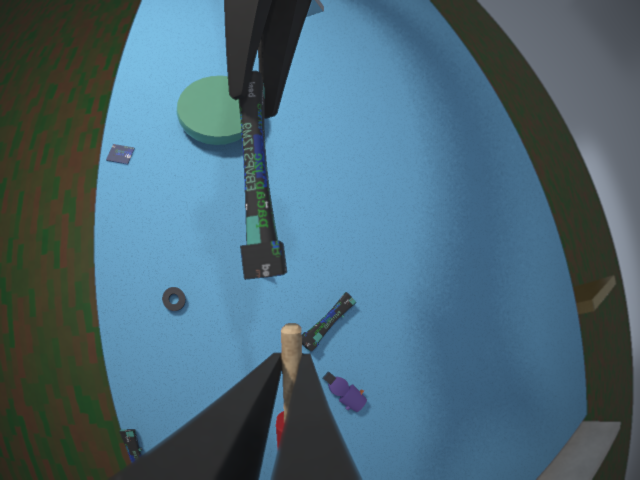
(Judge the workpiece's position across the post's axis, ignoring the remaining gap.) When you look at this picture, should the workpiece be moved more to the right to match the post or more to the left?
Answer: right
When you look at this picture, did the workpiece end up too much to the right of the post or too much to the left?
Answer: left
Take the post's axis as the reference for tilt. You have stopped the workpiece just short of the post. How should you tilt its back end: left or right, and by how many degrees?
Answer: Right, 7°
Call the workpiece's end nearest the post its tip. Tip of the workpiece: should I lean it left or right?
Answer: Left.
